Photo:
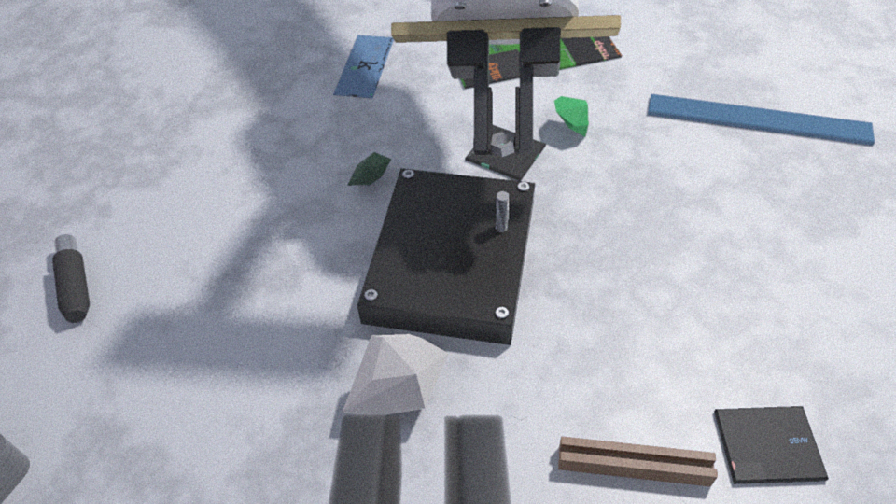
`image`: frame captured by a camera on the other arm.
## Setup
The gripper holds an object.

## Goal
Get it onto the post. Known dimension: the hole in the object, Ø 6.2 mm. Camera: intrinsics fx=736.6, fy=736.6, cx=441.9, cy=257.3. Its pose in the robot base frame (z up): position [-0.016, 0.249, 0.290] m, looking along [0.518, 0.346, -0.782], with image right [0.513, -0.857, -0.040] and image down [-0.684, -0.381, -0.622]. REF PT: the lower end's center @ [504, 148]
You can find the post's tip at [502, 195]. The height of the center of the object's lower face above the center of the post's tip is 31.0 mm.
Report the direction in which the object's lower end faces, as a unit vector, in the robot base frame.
[0.06, -0.13, -0.99]
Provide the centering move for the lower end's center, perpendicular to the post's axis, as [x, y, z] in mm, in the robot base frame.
[1.2, 0.6, 0.0]
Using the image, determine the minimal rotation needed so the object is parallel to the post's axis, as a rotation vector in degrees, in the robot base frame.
[8, 4, 0]
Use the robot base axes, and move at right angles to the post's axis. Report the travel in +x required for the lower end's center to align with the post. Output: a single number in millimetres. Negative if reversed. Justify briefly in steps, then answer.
Move right ≈ 0.0 mm, along [0.45, -0.89, 0.00]
Move away from the camera ≈ 1.4 mm, along [0.89, 0.45, 0.00]
x: 0.0 × 0.45 + 1.4 × 0.89 = 1.2 mm
Answer: 1.2
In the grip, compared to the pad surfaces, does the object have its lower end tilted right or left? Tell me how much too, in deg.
right, 6°
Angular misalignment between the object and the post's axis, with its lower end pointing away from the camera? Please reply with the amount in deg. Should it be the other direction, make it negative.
0
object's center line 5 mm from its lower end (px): [502, 139]
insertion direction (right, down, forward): [0.04, 0.62, 0.78]
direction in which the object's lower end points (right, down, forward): [0.19, 0.62, 0.76]
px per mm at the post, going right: 2.2
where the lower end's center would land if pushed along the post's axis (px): [502, 197]
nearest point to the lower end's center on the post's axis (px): [504, 146]
